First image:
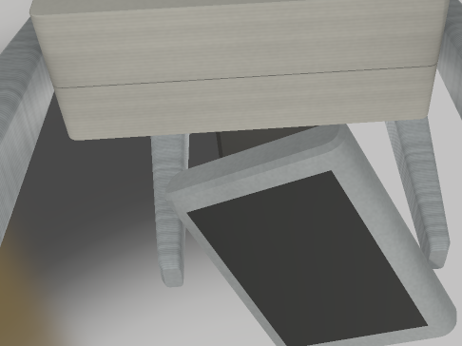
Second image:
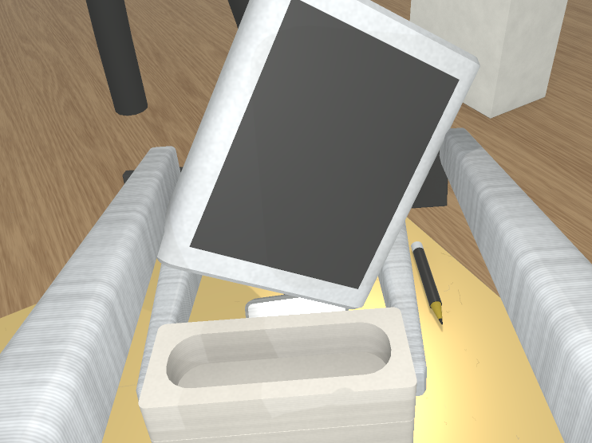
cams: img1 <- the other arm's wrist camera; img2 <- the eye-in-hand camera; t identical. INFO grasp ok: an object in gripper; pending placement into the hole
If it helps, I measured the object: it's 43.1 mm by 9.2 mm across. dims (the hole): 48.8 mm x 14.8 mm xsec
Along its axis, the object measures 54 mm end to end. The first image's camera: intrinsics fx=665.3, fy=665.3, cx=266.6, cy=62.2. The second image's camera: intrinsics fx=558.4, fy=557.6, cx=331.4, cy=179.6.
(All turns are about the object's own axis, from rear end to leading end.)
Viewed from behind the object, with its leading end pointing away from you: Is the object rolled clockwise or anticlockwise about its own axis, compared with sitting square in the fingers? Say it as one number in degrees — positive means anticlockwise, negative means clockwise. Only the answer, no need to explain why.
19
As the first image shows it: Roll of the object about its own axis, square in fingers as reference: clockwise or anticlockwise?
clockwise
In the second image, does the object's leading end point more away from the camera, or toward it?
away
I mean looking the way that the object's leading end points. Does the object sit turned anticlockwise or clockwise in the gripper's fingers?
anticlockwise
